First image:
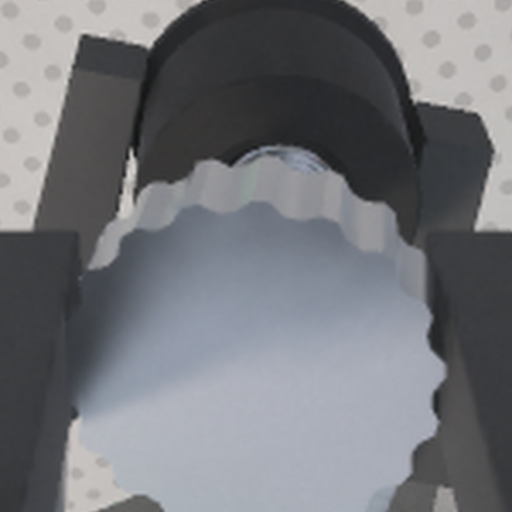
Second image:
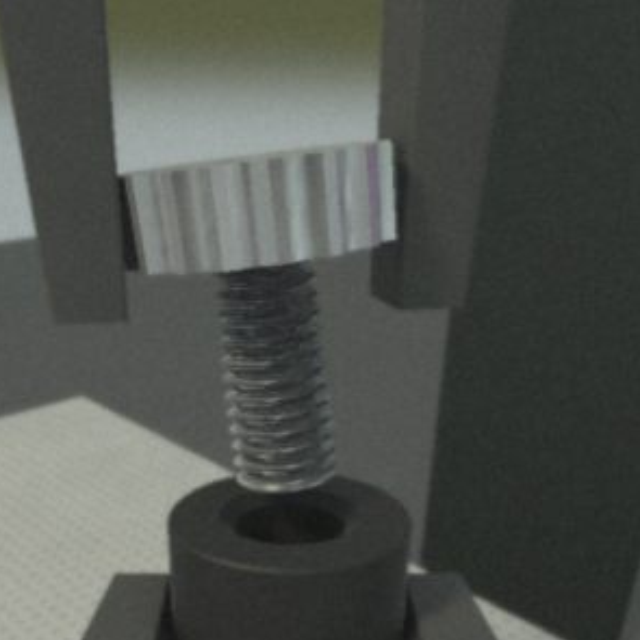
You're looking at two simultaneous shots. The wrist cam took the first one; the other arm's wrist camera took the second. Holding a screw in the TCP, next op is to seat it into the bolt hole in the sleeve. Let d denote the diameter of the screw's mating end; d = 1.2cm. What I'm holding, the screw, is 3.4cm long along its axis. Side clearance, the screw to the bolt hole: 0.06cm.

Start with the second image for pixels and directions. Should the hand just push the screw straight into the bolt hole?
Not yet. Tilt the screw's tail end 7° right, pivoting on its tip. Move the screw 3.0 mm to the near side. Then slide it straight in.
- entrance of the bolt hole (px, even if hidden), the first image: [276, 211]
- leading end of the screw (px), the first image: [282, 200]
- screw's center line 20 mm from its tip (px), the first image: [263, 296]
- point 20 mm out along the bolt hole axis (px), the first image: [283, 317]
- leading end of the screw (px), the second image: [287, 476]
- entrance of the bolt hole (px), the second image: [289, 514]
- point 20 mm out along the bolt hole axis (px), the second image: [292, 339]
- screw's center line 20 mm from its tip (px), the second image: [267, 299]
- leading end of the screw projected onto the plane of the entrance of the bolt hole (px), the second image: [286, 504]
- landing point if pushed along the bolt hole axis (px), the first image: [280, 184]
